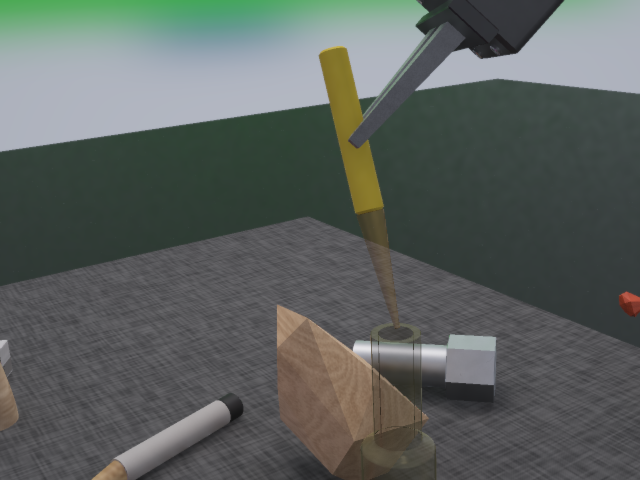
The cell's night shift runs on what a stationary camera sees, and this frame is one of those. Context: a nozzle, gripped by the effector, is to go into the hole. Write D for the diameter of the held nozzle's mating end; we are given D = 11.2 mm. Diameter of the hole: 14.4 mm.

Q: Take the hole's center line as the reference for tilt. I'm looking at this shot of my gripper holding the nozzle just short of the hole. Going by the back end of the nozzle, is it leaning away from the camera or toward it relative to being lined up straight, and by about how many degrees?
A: Away from the camera, 17°

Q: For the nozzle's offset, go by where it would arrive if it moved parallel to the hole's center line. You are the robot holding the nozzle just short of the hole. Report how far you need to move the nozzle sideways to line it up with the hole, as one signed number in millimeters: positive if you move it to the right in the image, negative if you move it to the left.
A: -0.6 mm

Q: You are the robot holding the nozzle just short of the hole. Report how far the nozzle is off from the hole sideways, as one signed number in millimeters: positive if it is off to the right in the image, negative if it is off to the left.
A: +0.6 mm

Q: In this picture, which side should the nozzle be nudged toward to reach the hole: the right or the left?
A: It should be nudged toward the left.

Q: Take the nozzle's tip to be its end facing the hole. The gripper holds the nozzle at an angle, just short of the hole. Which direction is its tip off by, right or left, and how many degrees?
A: Right, 12 degrees

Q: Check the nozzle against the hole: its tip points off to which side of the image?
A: Right

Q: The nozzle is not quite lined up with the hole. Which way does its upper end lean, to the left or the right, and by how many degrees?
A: To the left, 12°

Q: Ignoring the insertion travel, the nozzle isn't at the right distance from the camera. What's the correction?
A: Move it farther from the camera.

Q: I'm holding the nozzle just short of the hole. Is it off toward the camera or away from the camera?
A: It's off toward the camera.
